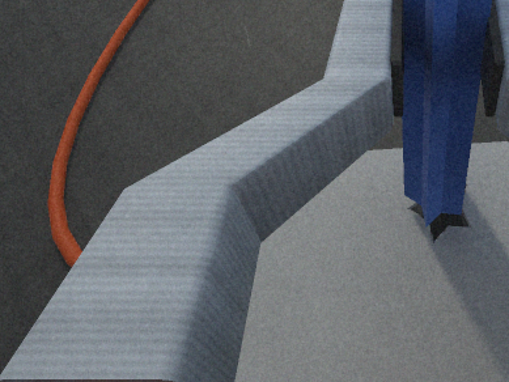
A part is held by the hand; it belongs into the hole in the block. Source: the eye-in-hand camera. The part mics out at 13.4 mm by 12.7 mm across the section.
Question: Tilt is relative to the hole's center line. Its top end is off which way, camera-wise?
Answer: Toward the camera.
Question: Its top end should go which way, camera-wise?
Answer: Away from the camera.
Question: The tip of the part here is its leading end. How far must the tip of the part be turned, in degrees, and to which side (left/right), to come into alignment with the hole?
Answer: 7.3 degrees, right
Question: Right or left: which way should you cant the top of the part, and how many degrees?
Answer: Left, 7.3 degrees
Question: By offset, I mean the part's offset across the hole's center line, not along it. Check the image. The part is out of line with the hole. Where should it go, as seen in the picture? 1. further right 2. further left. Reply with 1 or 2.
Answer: 1
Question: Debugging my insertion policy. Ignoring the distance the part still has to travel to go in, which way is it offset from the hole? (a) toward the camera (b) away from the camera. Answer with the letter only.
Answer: b
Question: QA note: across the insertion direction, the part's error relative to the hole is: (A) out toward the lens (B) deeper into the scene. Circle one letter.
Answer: B
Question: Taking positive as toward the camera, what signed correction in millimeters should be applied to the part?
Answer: +1.9 mm
